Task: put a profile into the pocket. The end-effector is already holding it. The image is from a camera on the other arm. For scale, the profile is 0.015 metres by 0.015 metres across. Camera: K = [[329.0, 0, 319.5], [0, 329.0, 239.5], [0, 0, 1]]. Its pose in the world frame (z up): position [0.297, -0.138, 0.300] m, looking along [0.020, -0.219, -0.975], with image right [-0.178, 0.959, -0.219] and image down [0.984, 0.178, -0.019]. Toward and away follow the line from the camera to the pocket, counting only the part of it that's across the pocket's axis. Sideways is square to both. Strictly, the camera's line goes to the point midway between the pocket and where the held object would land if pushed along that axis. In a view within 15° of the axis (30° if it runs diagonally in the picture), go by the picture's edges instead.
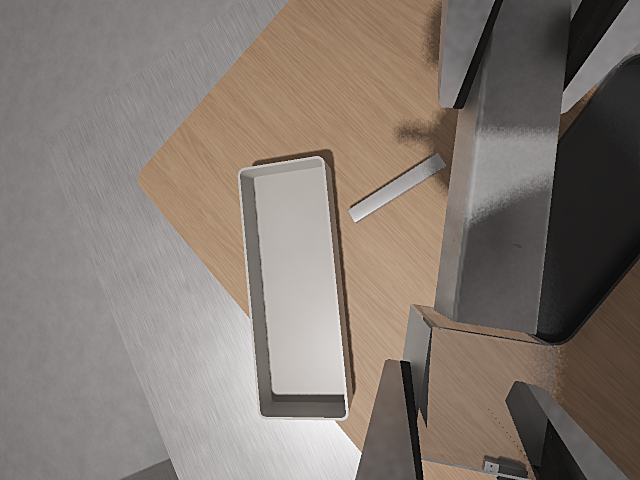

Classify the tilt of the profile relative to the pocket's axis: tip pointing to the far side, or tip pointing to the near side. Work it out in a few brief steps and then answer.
Tip at x=479, y=320
50 mm back along its center line: x=507, y=83
If it were straight, that would be at x=516, y=74
The difference has a component of 7.3 px to the far side
At about 2.37 px/mm, that's 7.3 / 2.37 = 3.1 mm
Its tail end leans asin(3.1 / 50) = 4° that way, so its tip points to the near side
So: Near side

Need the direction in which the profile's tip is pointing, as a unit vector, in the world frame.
[1.00, 0.05, 0.06]

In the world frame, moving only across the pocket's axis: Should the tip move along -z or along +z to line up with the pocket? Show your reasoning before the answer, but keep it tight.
Move right ≈ -1.3 mm, along [-0.03, 0.97, 0.24]
Move to the far side ≈ 1.7 mm, along [-0.02, 0.24, -0.97]
z: -1.3 × 0.24 + 1.7 × -0.97 = -2.0 mm
So: -z

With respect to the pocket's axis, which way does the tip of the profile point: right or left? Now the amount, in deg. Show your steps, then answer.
Tip at x=479, y=320
50 mm back along its center line: x=507, y=83
If it were straight, that would be at x=516, y=74
The difference has a component of 8.2 px left
At about 5.59 px/mm, that's 8.2 / 5.59 = 1.5 mm
Its tail end leans asin(1.5 / 50) = 2° that way, so its tip points right
So: 2° right

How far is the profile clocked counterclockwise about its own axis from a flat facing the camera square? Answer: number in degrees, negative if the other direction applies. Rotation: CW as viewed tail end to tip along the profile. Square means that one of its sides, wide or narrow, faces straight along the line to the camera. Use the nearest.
+21

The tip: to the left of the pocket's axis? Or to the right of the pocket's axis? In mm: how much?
1.3 mm right

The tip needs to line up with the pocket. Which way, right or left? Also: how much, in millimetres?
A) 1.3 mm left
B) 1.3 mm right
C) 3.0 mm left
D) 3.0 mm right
A

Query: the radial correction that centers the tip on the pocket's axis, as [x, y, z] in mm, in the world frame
[0.0, -0.8, -2.0]

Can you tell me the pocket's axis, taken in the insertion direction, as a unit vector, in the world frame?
[1.00, 0.04, -0.01]

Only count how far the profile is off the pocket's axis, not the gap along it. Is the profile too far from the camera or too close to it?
Too close to the camera, by 1.7 mm.

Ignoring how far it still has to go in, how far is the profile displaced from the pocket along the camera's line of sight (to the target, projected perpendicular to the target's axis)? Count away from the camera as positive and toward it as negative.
-1.7 mm

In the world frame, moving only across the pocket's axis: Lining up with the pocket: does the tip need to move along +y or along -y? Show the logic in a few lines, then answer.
Move right ≈ -1.3 mm, along [-0.03, 0.97, 0.24]
Move to the far side ≈ 1.7 mm, along [-0.02, 0.24, -0.97]
y: -1.3 × 0.97 + 1.7 × 0.24 = -0.9 mm
So: -y
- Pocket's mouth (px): x=472, y=321
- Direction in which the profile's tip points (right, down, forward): [-0.14, 0.99, -0.05]

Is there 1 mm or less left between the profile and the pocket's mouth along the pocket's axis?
Yes
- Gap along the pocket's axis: 0.9 mm
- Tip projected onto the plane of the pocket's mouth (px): x=478, y=324
